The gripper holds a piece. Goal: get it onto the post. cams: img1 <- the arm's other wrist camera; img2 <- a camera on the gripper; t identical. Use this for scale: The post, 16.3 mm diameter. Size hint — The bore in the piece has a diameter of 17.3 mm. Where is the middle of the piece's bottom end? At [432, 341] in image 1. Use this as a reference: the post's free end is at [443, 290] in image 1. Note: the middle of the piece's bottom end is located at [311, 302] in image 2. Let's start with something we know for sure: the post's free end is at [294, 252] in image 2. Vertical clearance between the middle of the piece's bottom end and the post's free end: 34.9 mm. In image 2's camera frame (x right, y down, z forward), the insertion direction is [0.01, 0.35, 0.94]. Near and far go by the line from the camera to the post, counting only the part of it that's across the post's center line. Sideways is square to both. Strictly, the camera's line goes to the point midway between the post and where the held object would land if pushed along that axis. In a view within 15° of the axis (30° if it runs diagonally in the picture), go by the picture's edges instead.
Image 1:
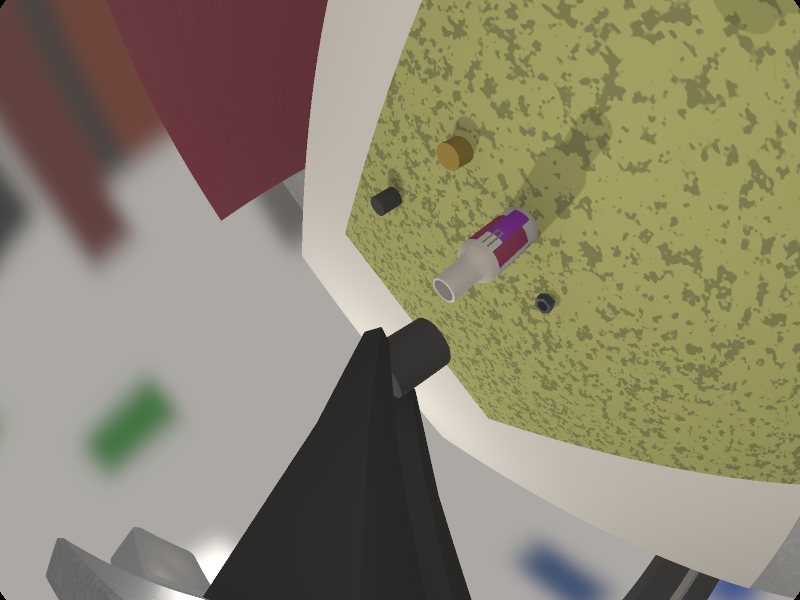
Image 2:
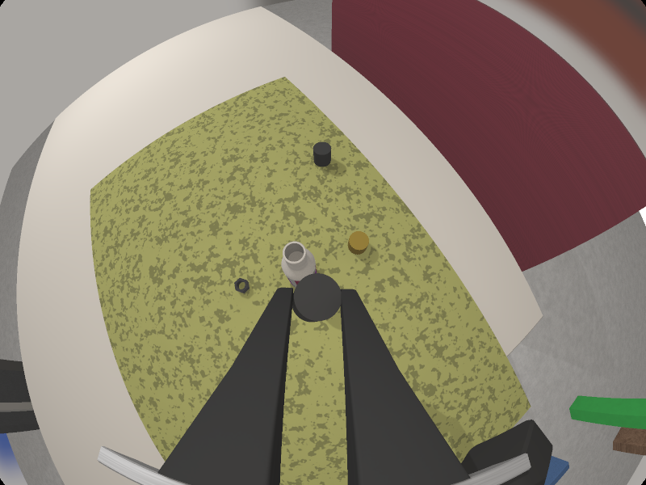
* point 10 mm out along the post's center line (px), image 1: [429, 301]
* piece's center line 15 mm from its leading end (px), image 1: [400, 362]
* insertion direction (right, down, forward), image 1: [0.75, -0.59, 0.31]
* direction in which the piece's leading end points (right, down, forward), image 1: [0.80, -0.45, 0.41]
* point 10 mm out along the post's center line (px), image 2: [292, 247]
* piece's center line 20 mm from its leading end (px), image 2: [317, 297]
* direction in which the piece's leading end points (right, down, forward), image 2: [-0.17, 0.33, 0.93]
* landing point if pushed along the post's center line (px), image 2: [314, 308]
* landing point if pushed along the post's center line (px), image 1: [492, 287]

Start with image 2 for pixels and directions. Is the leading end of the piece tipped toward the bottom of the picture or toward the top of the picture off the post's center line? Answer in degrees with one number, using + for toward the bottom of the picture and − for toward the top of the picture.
-1

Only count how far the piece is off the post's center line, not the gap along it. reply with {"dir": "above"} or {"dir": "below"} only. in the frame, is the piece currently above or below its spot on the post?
{"dir": "below"}

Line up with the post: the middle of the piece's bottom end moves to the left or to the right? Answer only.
left

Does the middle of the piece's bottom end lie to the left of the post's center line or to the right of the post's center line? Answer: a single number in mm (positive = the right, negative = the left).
14.1

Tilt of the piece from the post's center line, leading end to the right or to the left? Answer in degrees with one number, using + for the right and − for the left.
-10

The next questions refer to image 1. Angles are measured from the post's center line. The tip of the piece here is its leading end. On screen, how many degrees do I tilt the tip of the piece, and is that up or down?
7°, up
